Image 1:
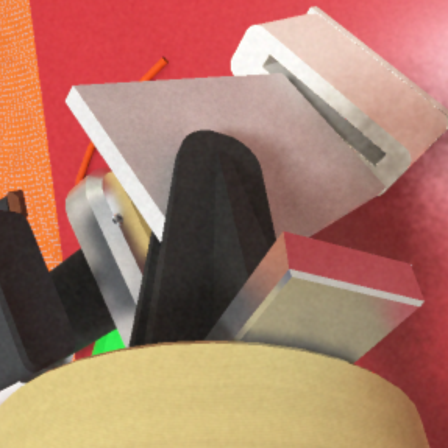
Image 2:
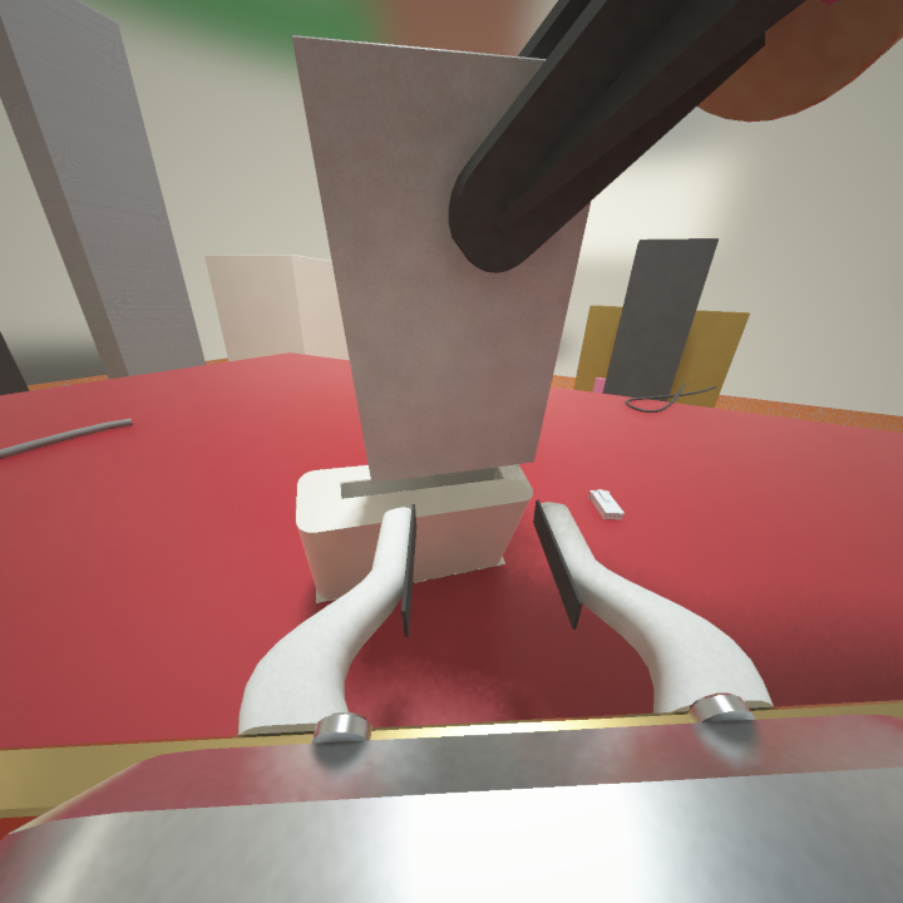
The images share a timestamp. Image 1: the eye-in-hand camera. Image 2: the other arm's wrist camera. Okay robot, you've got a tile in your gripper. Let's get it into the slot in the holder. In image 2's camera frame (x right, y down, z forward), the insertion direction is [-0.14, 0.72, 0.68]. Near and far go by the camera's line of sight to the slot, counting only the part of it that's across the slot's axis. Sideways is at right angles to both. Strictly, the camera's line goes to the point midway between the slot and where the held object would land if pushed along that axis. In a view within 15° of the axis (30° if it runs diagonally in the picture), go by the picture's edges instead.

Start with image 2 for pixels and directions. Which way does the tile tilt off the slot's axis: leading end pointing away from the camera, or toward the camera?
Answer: toward
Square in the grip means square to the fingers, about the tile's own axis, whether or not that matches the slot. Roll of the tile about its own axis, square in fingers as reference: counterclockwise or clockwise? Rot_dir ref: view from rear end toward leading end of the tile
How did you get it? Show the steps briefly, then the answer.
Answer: Across its leading end, its midline runs from (371, 478) to (531, 458)
Square in the fingers, that would run from (372, 485) to (526, 452)
So it's rolled about 7° clockwise
So: clockwise
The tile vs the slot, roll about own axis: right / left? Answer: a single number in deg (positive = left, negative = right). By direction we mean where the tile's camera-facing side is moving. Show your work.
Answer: Across its leading end, its midline runs from (371, 478) to (531, 458)
Matched to the slot, that would run from (371, 482) to (528, 454)
So it's rolled about 4° left
So: 4
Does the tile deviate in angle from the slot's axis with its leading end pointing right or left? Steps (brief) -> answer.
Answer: Leading end at (454, 467)
50 mm back along its center line: (458, 324)
If it were straight, that would be at (483, 333)
The difference has a component of 26.0 px left
At about 3.85 px/mm, that's 26.0 / 3.85 = 6.8 mm
Its rear end leans asin(6.8 / 50) = 8° that way, so its leading end points right
So: right
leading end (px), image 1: (327, 131)
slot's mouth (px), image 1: (319, 108)
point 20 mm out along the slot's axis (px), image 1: (294, 121)
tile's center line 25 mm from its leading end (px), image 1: (293, 141)
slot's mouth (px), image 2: (426, 480)
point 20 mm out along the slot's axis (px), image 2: (432, 440)
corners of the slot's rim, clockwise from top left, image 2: (340, 482), (497, 465), (504, 478), (341, 498)
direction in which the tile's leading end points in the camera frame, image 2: [-0.02, 0.79, 0.62]
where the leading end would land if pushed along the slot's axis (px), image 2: (451, 480)
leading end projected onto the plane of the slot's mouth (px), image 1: (335, 126)
